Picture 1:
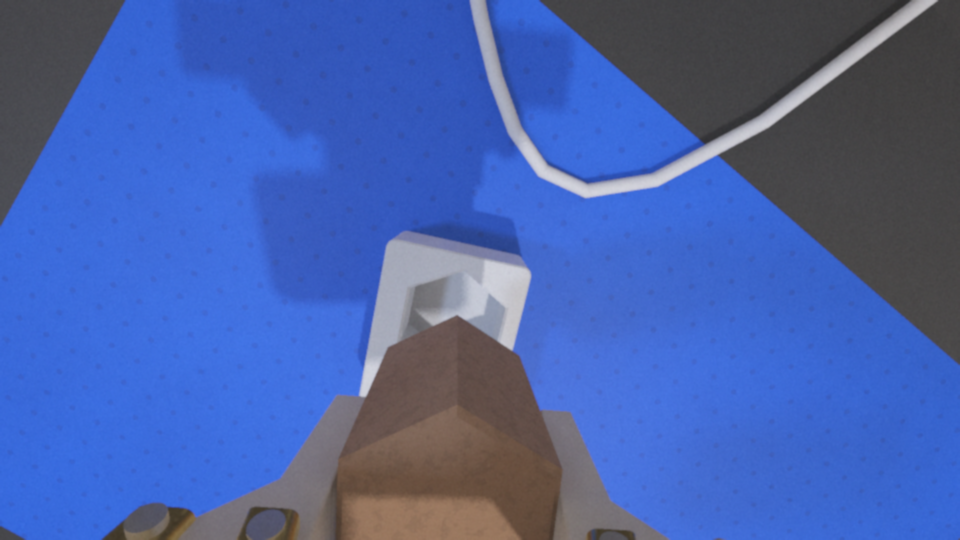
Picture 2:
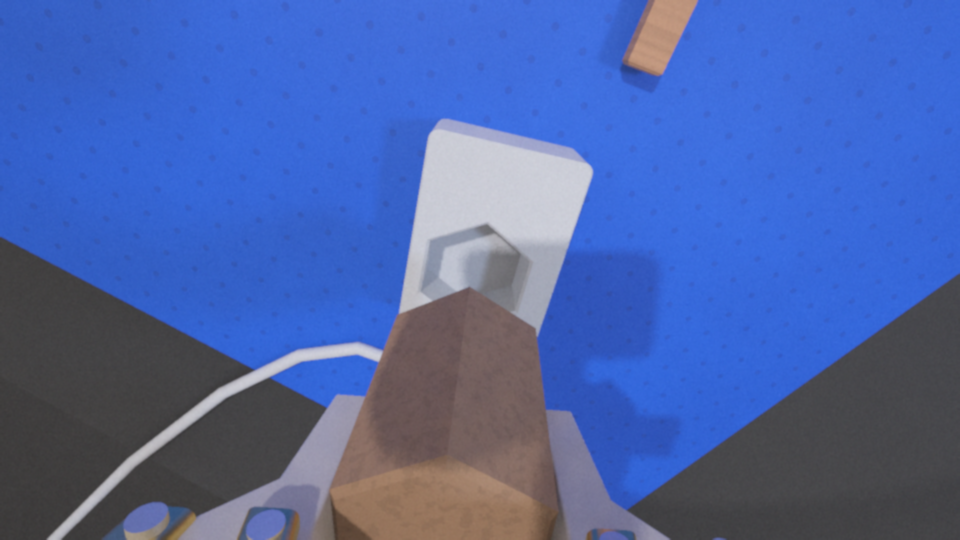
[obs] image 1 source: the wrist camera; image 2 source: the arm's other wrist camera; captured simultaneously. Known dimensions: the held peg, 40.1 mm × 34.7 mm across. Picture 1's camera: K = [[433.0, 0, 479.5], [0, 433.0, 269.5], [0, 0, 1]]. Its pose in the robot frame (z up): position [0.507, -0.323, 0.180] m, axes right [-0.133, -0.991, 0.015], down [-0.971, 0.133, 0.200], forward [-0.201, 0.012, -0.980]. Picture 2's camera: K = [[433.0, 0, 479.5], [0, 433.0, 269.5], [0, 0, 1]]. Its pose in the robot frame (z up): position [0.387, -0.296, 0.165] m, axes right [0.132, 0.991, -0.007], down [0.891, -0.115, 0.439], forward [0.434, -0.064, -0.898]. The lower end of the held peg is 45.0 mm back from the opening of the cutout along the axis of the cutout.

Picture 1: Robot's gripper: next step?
Roll the held peg 7.6° clockwise, as seen from its tail end. Shift the held peg 2 mm left and 1 mm closer to the camera. Then slide it straight in.
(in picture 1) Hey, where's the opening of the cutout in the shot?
[452, 324]
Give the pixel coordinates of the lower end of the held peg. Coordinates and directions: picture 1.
[451, 384]
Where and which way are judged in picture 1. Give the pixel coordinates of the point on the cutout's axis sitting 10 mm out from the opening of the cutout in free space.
[451, 334]
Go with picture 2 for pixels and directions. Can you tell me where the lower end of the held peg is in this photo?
[463, 350]
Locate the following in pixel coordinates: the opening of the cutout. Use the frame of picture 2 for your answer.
[474, 278]
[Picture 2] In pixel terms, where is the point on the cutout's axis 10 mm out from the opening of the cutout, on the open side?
[473, 291]
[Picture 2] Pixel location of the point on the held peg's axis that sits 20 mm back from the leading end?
[457, 406]
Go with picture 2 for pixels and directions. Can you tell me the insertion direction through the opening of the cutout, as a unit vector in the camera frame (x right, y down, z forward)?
[0.01, -0.44, 0.90]
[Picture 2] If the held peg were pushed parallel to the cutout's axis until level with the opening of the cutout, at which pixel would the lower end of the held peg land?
[469, 273]
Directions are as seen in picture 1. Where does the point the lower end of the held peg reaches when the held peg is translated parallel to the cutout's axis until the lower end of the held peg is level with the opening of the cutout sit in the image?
[457, 329]
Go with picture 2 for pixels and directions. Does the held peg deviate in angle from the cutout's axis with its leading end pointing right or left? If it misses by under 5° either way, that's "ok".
ok
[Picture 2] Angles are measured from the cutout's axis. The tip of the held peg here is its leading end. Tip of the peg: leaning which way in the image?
Right
